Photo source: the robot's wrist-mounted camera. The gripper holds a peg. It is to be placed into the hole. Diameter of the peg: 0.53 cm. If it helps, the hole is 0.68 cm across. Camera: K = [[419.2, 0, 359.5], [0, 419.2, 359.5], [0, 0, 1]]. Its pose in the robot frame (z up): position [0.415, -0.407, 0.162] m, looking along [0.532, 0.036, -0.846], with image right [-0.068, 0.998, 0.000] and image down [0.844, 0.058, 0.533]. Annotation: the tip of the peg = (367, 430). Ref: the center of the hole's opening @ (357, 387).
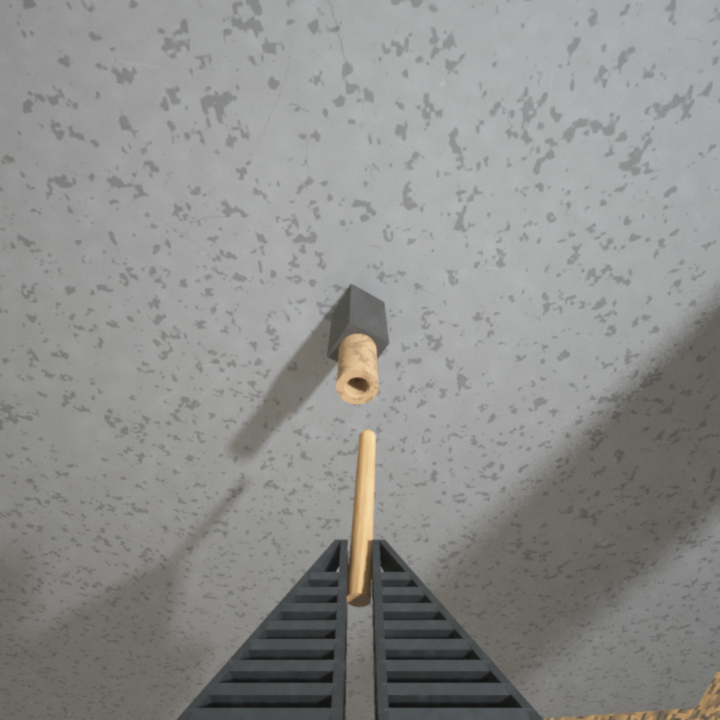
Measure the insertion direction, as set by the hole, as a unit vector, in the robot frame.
[0.00, 0.00, -1.00]
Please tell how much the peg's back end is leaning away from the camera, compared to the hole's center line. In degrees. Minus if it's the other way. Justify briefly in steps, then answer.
If it were straight, the peg would be seen about 42° from end-on
It's seen about 40° from end-on
Its back end leans 42 - 40 = 2° towards the camera, so its tip points away from the camera
=> -2
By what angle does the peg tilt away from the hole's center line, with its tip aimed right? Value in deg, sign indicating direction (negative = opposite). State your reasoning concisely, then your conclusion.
Tip at (367, 430)
50 mm back along its center line: (359, 579)
If it were straight, that would be at (371, 583)
The difference has a component of 11.6 px left
At about 4.56 px/mm, that's 11.6 / 4.56 = 2.5 mm
Its back end leans asin(2.5 / 50) = 3° that way, so its tip points right
=> 3
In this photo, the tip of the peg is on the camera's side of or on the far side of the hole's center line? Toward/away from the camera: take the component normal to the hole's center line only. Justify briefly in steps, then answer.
Tip at (367, 430), hole at (357, 387)
Gap along the axis ≈ 3.1 mm
Pushed straight in, it lands at (367, 423)
Its miss has a component of 36.5 px away from the camera
Scale that way ≈ 2.47 px/mm
Offset = 36.5 / 2.47 = 14.8 mm
=> far side
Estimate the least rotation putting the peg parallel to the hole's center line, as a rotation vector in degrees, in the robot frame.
[-3, 1, 0]
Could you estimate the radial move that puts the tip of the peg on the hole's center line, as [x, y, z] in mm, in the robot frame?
[-14.5, -4.3, 0.0]
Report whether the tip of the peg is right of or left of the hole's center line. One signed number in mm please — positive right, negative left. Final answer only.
3.1
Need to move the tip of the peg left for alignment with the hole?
yes
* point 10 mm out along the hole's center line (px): (357, 407)
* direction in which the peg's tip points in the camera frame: [0.05, -0.51, 0.86]
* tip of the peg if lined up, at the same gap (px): (357, 393)
